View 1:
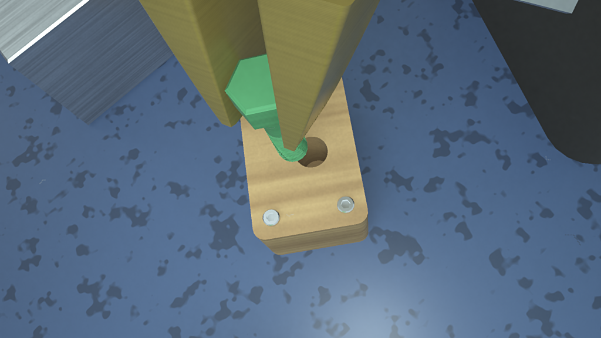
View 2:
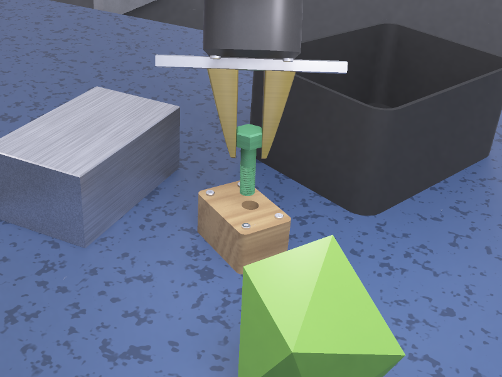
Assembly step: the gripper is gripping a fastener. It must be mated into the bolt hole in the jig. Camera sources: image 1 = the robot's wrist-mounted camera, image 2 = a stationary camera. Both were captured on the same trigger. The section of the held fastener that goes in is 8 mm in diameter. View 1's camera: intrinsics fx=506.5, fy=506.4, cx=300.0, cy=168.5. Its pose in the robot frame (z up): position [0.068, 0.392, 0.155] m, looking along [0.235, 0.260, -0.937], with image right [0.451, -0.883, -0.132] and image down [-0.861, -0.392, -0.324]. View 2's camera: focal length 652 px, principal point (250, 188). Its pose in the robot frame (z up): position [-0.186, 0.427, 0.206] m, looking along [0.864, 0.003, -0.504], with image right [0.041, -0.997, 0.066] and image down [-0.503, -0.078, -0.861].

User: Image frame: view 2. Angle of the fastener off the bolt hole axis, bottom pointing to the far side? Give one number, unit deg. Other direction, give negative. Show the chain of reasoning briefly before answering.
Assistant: If it were straight, the fastener would be seen about 59° from end-on
It's seen about 58° from end-on
Its upper end leans 59 - 58 = 1° to the near side, so its bottom points to the far side
So: 1

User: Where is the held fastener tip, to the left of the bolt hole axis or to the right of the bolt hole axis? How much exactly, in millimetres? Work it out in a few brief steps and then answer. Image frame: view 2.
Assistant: Bottom at (247, 192), bolt hole at (250, 205)
Gap along the axis ≈ 10.0 mm
Pushed straight in, it lands at (245, 208)
Its miss has a component of 4.0 px left
Scale that way ≈ 1.9 px/mm
Offset = 4.0 / 1.9 = 2.1 mm
So: 2.1 mm left

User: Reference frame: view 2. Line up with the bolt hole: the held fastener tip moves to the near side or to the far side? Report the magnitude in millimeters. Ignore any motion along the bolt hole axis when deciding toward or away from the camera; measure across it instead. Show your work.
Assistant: View 2: bottom at (247, 192), bolt hole at (250, 205)
View 1: bottom at (293, 148), bolt hole at (311, 151)
Let g be the gap along the axis, d the offset away from view 2's camera, and s the offset to the right in view 2
s ≈ -2.1 mm
In view 2 it looks 6.4 mm out along the axis: 0.85 g + 0.53 d = 6.4
In view 1 it looks -4.2 mm across the axis (right is positive): 0.68 d + 0.74 s = -4.2
Solving: g = 10.0 mm, d = -3.9 mm
So: 3.9 mm to the far side

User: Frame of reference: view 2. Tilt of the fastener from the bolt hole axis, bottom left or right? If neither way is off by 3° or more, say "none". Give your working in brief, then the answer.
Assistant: Bottom at (247, 192)
30 mm back along its center line: (248, 140)
If it were straight, that would be at (250, 140)
The difference has a component of 2.0 px left
At about 2.03 px/mm, that's 2.0 / 2.03 = 1.0 mm
Its upper end leans asin(1.0 / 30) = 2° that way, so its bottom points right
So: none

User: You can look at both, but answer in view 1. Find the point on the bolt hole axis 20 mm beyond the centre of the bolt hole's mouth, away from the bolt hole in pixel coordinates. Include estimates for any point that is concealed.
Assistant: (301, 122)

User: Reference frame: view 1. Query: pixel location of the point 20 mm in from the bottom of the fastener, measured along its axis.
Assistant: (276, 115)

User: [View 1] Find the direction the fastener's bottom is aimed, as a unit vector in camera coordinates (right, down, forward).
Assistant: [0.17, 0.32, 0.93]

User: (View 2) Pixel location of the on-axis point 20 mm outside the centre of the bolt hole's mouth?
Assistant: (252, 172)

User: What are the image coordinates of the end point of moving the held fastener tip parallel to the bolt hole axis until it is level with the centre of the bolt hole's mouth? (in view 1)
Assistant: (298, 161)

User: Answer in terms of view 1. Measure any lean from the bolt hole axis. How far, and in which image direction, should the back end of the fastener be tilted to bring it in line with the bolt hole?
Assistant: 2° to the right

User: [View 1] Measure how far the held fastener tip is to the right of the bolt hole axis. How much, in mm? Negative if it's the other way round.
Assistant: -4.2
